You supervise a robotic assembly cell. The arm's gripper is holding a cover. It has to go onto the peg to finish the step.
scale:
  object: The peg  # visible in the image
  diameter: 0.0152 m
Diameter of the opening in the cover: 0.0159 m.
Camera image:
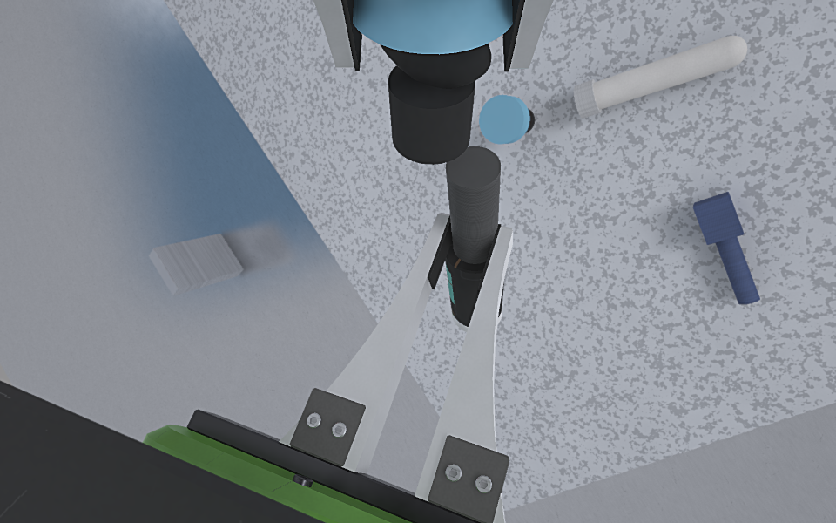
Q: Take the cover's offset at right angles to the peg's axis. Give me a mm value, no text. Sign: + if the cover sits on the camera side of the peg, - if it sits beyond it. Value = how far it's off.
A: -3.5

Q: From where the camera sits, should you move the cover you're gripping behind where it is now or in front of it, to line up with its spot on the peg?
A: In front

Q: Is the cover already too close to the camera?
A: No

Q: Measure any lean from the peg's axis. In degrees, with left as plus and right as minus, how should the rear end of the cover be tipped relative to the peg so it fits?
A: +6°

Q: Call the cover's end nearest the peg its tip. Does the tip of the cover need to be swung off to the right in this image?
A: Yes.

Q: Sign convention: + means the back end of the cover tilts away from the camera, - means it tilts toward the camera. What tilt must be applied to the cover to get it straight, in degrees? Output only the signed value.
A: -3

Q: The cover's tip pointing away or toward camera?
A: toward

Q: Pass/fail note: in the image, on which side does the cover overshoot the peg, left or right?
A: Left
